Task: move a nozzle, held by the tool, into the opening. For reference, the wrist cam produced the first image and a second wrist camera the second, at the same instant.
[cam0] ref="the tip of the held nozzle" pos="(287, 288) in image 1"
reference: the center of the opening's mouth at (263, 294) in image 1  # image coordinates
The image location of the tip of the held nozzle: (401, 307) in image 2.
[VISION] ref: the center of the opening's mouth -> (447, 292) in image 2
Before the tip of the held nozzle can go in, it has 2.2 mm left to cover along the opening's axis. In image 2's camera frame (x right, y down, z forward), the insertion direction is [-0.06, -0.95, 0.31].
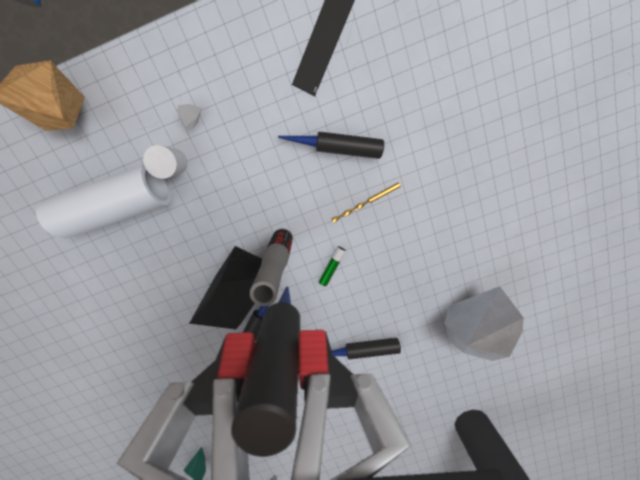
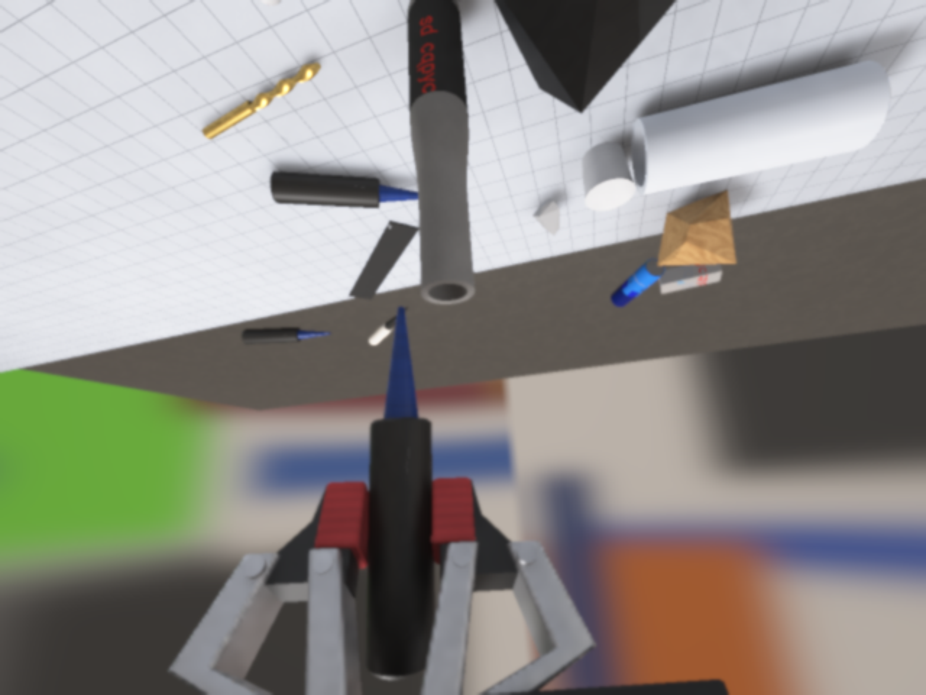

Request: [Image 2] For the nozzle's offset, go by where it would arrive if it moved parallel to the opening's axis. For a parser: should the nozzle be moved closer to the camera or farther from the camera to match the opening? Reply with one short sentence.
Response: It should be moved closer to the camera.

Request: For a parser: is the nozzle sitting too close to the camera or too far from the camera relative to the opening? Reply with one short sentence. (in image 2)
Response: It is too far from the camera.

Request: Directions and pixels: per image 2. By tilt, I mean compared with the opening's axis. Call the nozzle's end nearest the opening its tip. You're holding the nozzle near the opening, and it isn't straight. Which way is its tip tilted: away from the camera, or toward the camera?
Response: toward

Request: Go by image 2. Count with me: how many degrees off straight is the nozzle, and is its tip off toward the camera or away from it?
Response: 3 degrees, toward the camera.

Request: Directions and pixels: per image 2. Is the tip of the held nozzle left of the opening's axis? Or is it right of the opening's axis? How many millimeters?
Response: Left, 14.5 mm
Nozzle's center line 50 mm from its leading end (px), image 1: (279, 336)
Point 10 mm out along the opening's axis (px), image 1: (260, 302)
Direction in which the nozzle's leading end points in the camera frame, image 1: [-0.05, -0.24, 0.97]
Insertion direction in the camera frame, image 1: [-0.03, -0.29, 0.96]
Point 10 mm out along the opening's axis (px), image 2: (449, 323)
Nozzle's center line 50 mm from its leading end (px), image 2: (401, 476)
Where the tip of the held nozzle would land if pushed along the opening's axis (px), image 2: (401, 301)
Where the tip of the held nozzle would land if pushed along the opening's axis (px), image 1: (287, 286)
